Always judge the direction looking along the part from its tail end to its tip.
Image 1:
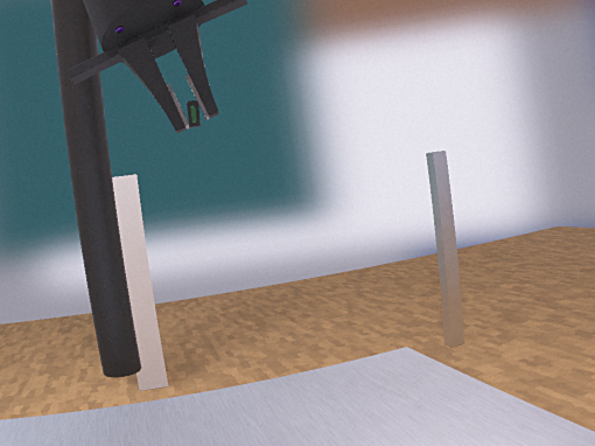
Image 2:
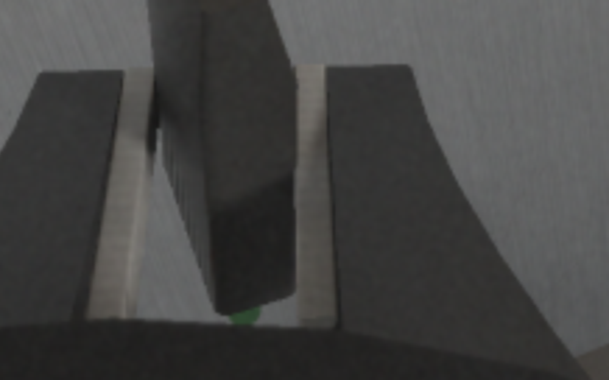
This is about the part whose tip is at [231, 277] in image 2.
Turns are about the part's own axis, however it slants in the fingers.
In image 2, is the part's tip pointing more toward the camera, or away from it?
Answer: away

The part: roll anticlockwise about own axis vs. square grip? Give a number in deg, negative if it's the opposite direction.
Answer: 18
